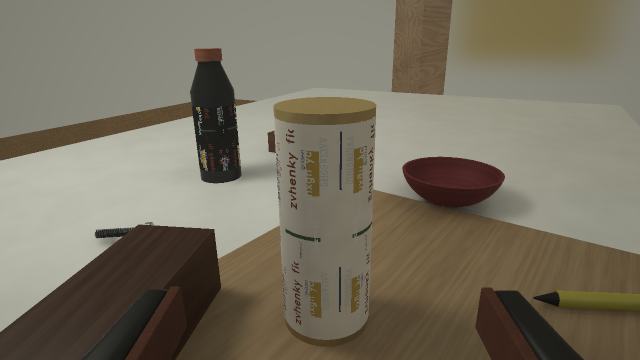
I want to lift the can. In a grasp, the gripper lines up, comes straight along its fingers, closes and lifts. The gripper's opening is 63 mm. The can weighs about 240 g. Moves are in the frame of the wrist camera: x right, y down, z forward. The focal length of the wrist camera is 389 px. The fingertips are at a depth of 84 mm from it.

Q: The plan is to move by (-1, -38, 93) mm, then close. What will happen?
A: The fingers miss it, and close on air.

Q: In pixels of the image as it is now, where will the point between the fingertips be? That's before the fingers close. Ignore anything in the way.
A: (321, 157)

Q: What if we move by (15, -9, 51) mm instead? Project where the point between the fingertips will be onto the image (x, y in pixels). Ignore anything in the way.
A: (368, 233)

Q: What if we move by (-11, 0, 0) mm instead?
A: (278, 306)

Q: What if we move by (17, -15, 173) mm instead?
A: (349, 198)

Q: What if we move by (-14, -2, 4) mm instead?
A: (266, 290)

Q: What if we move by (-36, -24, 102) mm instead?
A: (249, 187)

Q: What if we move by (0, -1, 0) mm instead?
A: (329, 300)
